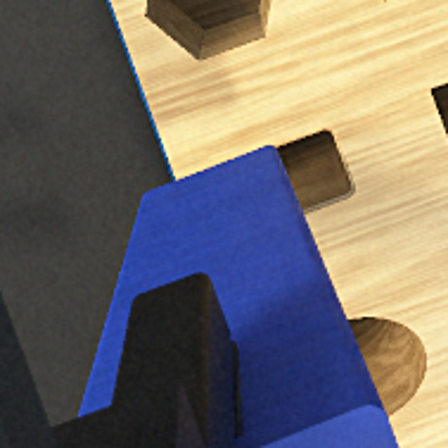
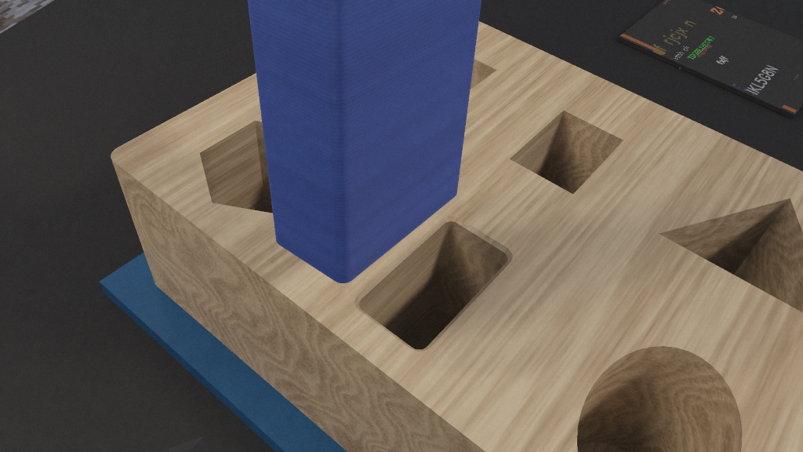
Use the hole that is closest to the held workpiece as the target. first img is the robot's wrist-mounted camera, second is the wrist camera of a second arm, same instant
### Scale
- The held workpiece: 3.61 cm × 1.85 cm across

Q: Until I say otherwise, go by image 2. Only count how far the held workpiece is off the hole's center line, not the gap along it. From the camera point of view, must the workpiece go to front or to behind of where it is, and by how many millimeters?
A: To behind, 6.8 mm

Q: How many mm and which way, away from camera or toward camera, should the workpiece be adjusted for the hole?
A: 6.8 mm away from the camera.

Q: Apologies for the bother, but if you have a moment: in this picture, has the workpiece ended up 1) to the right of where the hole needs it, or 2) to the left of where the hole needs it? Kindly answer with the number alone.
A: 2

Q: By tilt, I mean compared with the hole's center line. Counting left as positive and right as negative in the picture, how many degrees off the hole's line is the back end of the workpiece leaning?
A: 2°

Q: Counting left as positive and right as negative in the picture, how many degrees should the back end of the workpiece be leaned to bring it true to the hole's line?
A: -2°

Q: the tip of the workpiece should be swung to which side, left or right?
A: left

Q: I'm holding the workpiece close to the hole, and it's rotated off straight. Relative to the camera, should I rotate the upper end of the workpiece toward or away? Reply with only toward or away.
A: toward

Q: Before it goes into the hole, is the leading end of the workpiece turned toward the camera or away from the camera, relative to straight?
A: toward
